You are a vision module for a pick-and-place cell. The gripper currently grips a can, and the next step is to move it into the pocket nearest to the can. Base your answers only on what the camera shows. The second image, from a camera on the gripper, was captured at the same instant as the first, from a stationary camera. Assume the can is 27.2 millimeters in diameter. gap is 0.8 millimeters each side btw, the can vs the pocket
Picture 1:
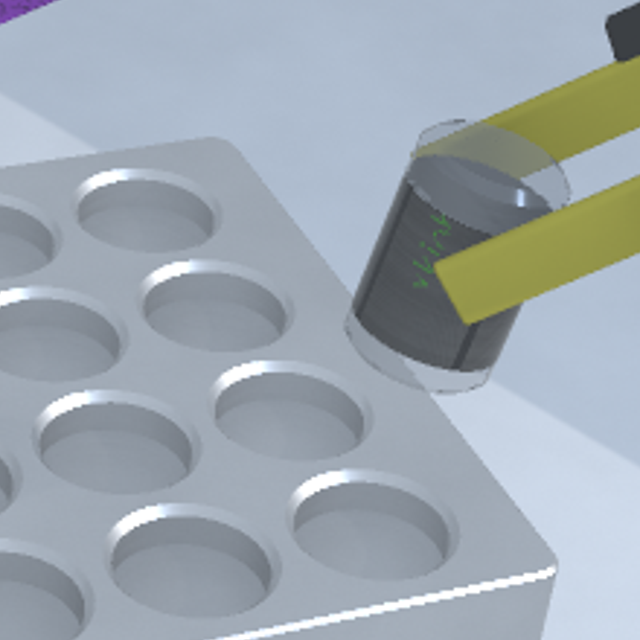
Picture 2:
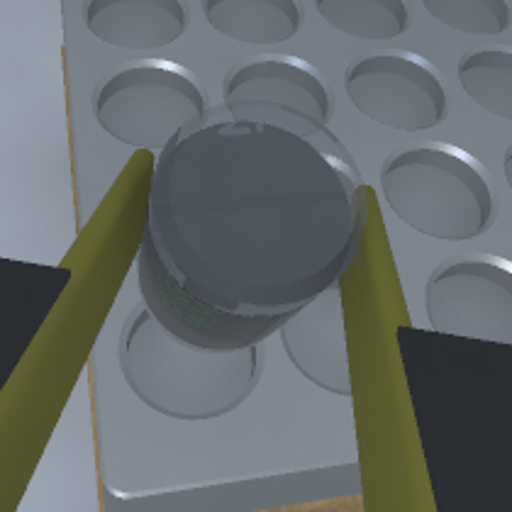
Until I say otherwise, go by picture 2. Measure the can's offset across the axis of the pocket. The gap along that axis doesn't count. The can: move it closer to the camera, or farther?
Farther

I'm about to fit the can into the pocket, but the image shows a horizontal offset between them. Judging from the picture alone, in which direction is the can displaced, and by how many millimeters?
Right, 1.5 mm.

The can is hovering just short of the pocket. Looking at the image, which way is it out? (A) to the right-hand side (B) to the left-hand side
A

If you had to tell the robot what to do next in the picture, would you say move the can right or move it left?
I'd say move it left.

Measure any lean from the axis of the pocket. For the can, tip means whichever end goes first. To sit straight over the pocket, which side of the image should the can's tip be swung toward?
Right

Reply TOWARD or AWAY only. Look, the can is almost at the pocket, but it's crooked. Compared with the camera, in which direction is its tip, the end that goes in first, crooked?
AWAY
